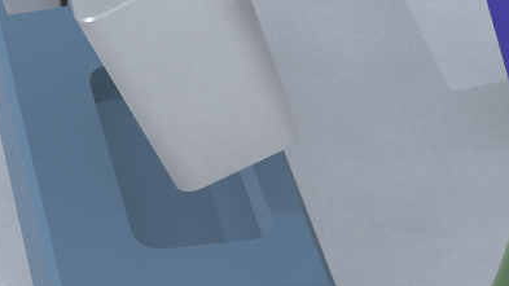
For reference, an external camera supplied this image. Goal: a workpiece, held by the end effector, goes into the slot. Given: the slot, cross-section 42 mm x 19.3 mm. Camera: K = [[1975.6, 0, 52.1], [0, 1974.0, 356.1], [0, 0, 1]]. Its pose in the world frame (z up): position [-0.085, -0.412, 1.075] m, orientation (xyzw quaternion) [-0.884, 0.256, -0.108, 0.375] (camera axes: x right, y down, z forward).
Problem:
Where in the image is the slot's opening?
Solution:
[177, 147]
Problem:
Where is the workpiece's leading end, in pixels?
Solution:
[212, 82]
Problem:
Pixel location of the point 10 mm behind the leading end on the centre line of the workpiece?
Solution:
[183, 30]
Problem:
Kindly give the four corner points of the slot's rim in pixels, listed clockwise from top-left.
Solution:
[85, 66], [213, 55], [279, 237], [136, 251]
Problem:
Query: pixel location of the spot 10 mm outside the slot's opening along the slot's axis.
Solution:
[180, 89]
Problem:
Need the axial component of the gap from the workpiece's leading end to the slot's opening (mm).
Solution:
9.0
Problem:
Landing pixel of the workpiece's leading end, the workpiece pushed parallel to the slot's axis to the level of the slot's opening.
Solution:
[209, 134]
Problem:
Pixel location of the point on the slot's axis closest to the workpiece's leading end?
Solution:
[180, 95]
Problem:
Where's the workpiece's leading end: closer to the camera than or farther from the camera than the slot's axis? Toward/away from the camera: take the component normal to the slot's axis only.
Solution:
Farther
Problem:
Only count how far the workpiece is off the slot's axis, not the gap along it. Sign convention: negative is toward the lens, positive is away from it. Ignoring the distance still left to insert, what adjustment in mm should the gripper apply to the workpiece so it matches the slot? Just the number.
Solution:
-3.4
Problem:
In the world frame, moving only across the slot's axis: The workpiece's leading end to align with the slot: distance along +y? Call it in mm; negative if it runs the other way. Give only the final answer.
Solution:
-0.1
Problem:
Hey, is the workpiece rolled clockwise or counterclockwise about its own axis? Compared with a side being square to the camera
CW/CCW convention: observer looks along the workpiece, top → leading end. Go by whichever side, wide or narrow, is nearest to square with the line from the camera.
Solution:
Clockwise
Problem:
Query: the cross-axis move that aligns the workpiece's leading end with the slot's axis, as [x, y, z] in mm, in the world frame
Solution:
[-5.5, -0.1, 0.0]
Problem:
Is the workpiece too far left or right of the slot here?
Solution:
right
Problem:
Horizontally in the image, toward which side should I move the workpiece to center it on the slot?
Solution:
The left.
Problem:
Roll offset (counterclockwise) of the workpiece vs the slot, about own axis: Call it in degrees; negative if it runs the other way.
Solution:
-1.0
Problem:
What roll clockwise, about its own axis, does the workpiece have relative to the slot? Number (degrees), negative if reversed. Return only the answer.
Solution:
1.0
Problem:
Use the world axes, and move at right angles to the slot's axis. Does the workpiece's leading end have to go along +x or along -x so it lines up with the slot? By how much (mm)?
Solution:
5.5 mm -x
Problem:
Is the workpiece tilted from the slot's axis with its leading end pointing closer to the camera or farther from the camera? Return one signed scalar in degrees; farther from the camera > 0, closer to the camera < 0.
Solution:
5.2
